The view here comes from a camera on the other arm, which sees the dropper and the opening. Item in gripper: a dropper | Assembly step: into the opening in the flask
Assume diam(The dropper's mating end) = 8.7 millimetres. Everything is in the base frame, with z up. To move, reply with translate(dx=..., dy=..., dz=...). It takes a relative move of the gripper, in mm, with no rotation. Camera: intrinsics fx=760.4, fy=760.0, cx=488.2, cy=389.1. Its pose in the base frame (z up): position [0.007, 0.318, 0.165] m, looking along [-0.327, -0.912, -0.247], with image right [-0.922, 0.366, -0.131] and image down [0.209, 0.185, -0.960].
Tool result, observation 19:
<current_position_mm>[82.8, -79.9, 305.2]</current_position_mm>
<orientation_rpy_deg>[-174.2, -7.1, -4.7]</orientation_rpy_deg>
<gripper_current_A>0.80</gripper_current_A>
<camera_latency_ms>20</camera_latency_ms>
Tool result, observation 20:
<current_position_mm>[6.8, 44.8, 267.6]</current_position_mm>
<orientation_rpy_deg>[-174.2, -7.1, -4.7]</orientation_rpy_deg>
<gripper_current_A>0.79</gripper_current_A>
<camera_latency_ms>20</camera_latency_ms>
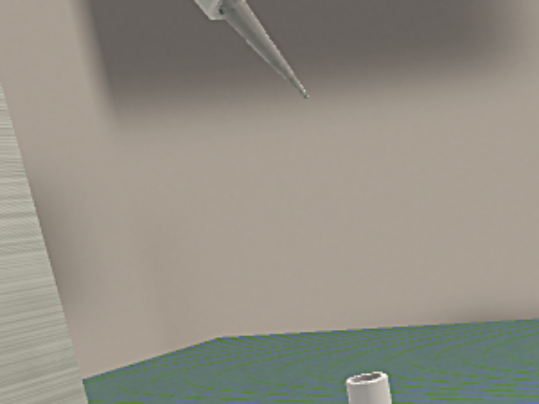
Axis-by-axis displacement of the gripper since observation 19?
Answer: [-76.0, 124.7, -37.6]
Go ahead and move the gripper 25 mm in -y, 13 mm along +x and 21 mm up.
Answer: translate(dx=13.0, dy=-25.0, dz=21.0)
